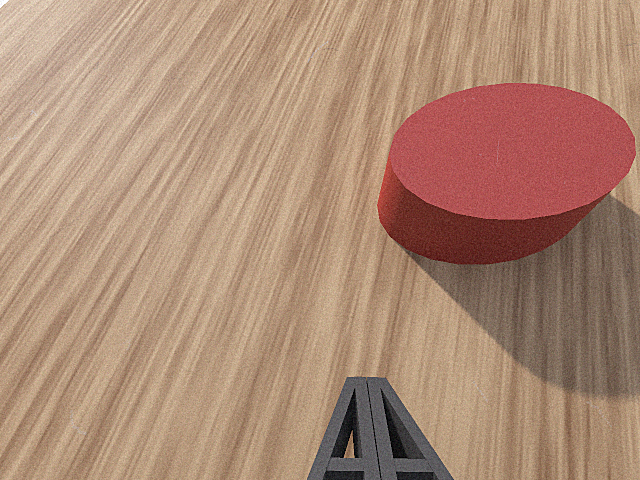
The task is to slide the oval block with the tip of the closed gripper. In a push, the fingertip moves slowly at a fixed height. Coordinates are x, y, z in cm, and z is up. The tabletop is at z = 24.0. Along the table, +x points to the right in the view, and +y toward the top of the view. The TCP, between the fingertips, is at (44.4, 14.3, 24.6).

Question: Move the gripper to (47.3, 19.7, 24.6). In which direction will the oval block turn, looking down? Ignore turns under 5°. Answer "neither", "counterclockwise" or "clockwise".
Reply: clockwise
